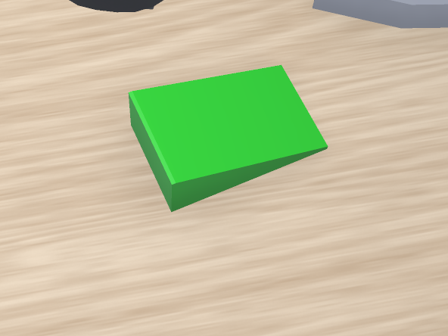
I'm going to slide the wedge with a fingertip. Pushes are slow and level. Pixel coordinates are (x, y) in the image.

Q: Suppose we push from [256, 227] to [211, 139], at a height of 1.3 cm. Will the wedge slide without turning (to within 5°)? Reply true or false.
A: true
